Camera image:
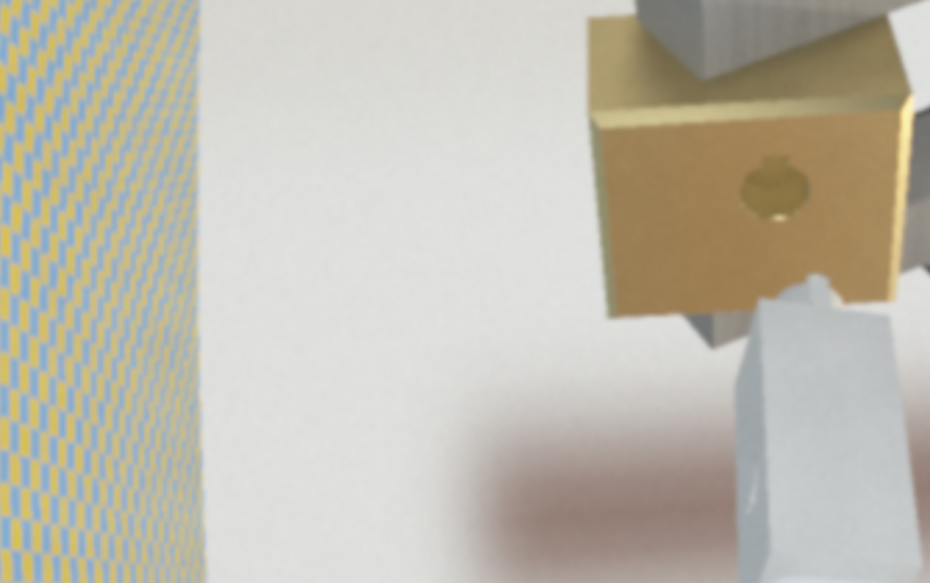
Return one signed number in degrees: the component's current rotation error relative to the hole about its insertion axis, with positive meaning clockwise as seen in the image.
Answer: 12
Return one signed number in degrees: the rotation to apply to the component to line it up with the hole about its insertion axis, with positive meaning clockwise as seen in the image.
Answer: -12
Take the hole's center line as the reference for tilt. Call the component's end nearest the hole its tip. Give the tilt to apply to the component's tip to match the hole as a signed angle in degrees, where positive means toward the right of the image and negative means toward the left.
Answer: -3°
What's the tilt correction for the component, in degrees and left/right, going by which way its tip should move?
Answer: 3° left
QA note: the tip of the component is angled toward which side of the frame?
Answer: Right
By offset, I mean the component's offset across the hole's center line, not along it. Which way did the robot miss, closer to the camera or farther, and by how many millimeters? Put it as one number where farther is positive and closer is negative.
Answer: -6.3 mm
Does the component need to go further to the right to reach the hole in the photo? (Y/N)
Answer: N
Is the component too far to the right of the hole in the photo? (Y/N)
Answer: Y
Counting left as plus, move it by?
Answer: 1.2 mm
